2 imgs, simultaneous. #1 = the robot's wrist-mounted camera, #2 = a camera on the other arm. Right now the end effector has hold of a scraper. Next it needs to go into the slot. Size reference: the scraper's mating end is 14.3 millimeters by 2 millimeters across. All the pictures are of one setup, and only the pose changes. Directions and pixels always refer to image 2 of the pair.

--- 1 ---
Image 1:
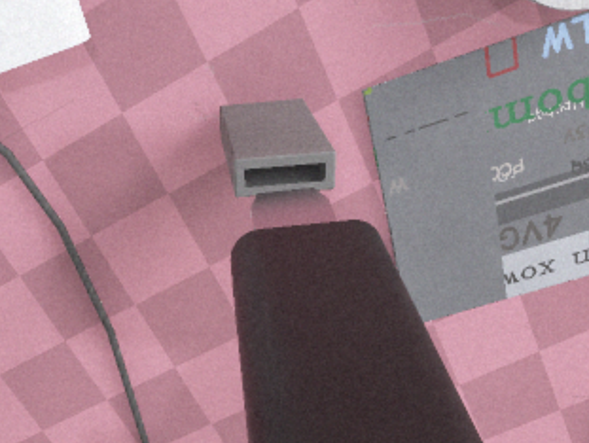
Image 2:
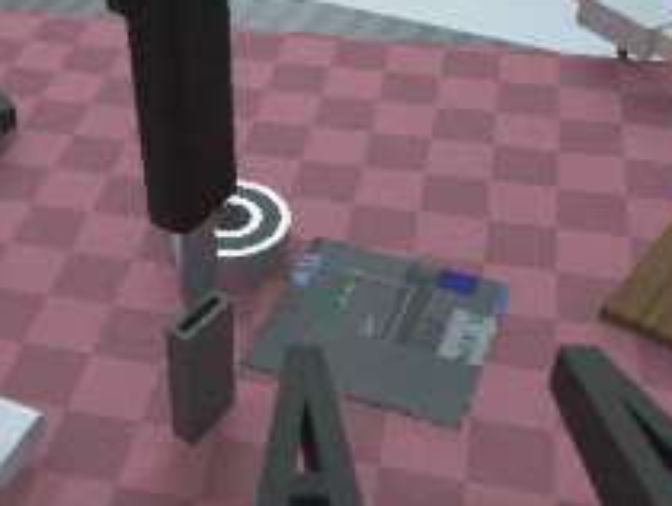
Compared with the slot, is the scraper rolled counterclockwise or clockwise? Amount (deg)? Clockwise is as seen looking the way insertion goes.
Counterclockwise, 2 degrees
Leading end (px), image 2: (200, 300)

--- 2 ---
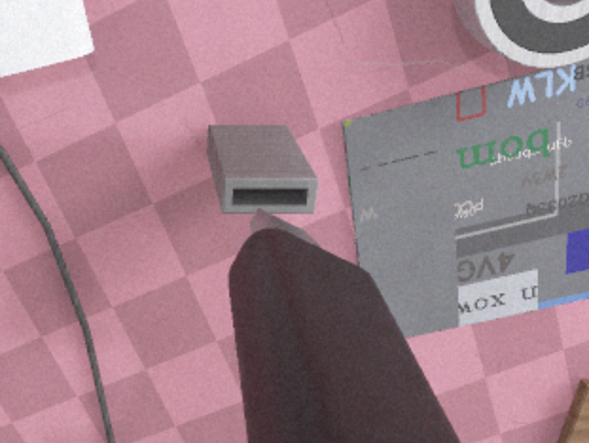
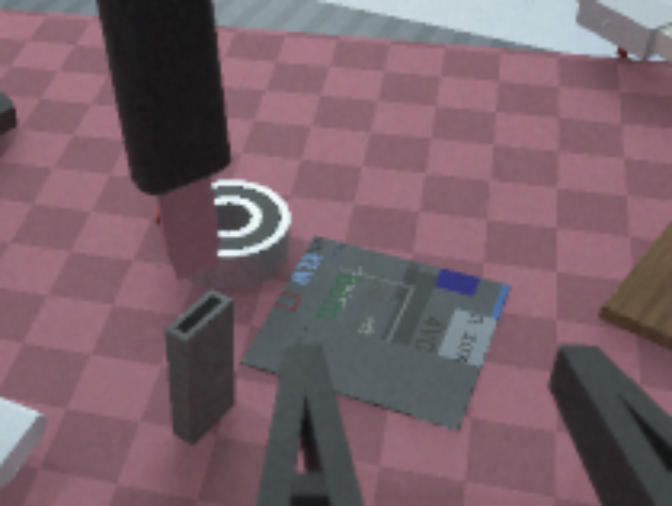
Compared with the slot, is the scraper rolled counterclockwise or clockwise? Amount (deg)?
Clockwise, 25 degrees
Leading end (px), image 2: (197, 272)

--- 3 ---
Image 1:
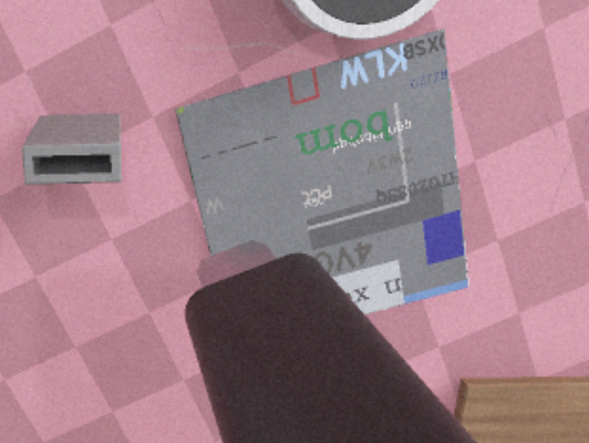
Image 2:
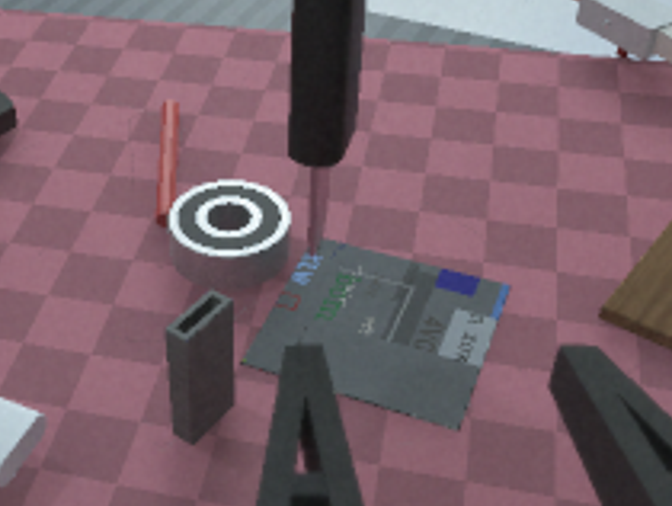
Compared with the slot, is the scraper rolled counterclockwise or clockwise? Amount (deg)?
Counterclockwise, 20 degrees
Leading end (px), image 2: (316, 245)

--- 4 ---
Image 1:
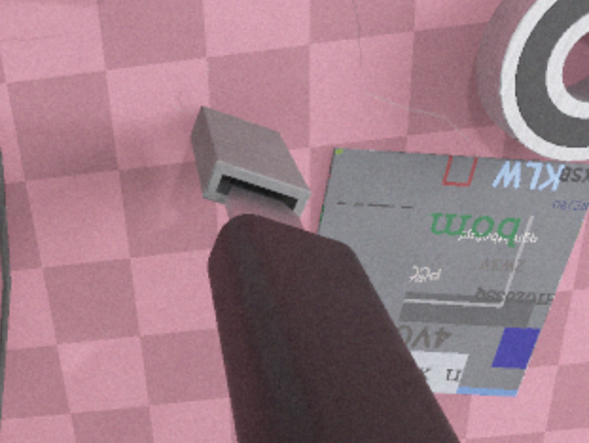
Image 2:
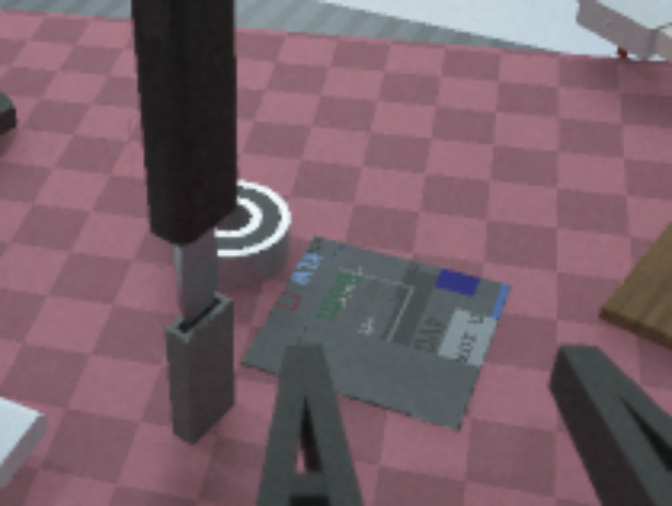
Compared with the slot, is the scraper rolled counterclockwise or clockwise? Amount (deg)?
0 degrees
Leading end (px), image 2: (199, 313)

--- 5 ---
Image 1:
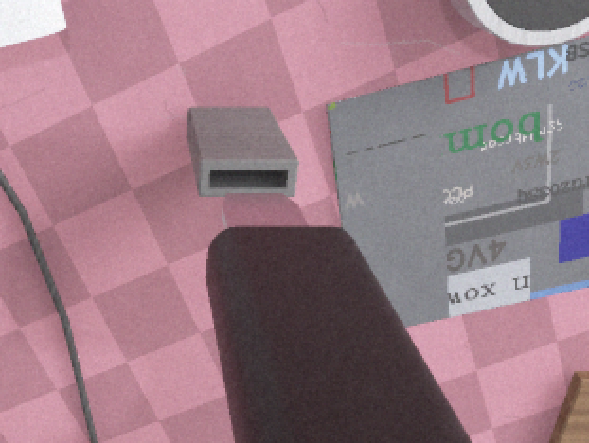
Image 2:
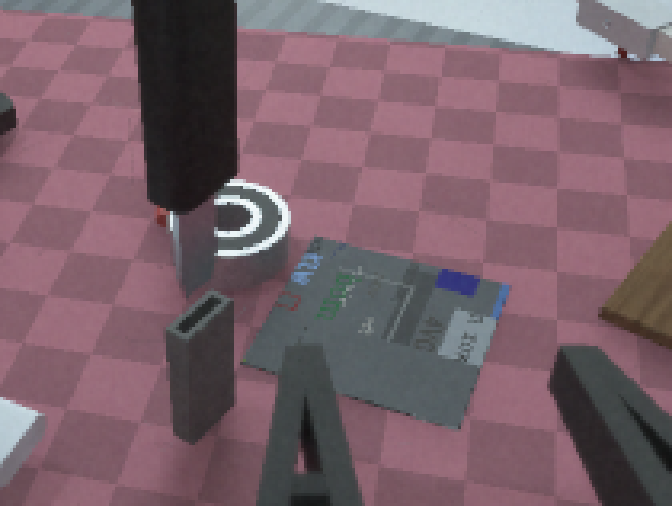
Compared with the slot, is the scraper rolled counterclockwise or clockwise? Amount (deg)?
0 degrees
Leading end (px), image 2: (198, 286)

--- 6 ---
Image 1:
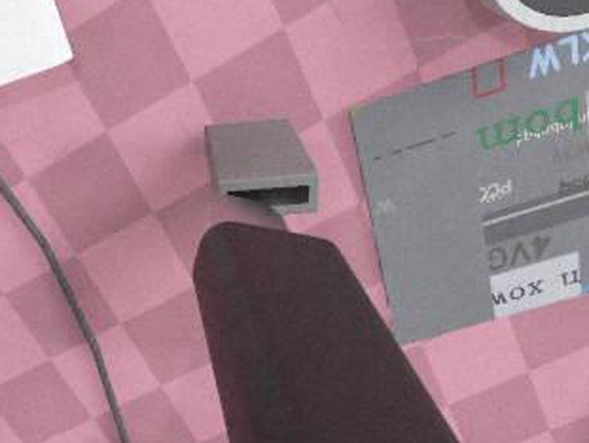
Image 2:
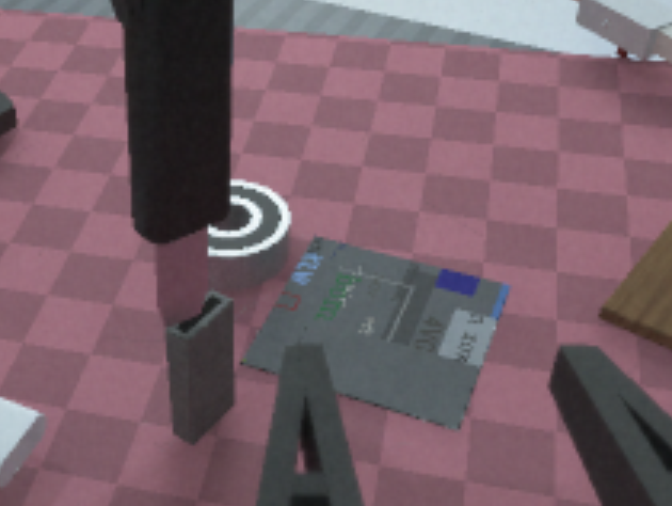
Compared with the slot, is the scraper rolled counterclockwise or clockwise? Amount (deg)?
Clockwise, 17 degrees
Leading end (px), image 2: (182, 320)
